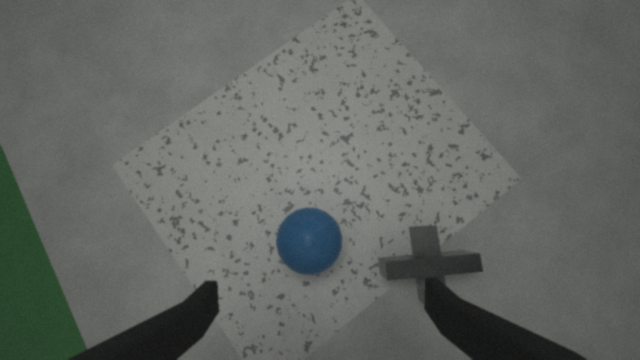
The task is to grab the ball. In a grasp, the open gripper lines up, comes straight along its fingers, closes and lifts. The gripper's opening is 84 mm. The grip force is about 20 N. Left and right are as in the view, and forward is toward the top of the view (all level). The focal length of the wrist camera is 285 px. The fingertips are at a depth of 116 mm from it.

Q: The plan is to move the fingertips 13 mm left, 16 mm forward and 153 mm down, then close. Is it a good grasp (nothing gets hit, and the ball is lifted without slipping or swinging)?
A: Yes.

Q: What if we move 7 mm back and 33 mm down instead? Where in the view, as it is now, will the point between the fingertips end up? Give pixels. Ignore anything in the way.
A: (321, 294)
